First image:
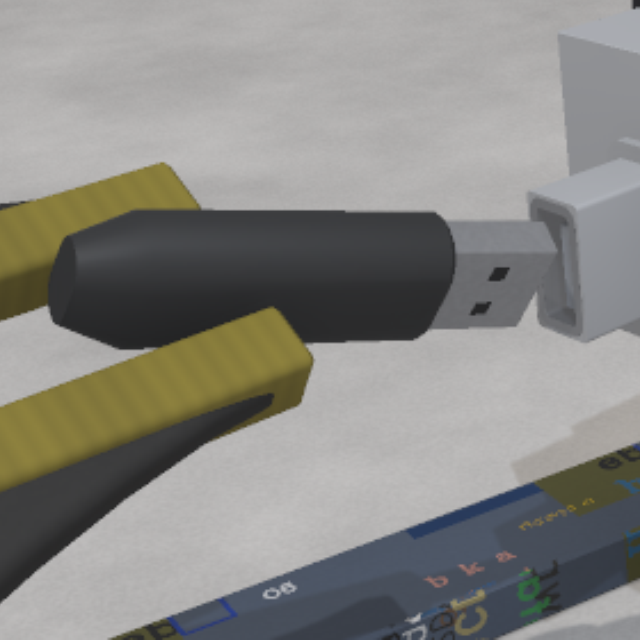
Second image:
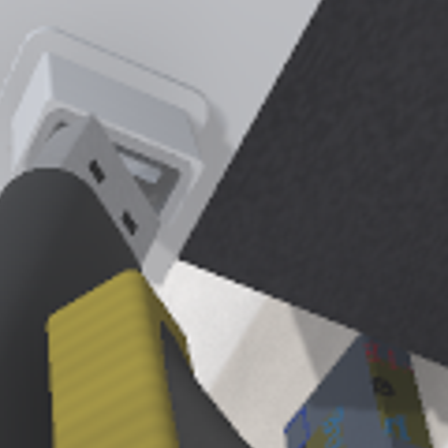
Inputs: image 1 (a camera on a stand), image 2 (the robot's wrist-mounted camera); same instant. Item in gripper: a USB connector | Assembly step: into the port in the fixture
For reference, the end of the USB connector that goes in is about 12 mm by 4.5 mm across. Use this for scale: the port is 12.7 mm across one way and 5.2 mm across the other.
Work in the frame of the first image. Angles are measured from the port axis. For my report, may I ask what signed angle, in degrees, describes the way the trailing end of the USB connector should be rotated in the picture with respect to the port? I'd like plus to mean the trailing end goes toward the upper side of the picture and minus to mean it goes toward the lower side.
-18°
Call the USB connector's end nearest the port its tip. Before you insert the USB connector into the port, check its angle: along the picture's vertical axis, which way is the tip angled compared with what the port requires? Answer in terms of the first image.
Down
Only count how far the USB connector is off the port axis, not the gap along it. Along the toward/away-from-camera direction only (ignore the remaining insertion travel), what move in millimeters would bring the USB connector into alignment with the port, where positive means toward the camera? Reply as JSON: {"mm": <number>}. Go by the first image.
{"mm": -0.9}
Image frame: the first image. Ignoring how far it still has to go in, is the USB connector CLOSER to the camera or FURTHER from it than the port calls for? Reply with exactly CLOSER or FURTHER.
CLOSER
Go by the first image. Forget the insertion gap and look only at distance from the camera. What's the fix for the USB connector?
Move it away from the camera.
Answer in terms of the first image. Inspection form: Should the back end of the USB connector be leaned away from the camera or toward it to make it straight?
The back end should be leaned 3° toward the camera.
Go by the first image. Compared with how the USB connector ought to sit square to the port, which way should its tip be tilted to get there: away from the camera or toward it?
Away from the camera
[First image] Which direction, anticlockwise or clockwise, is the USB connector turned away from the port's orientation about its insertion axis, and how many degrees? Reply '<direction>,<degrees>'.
clockwise,32
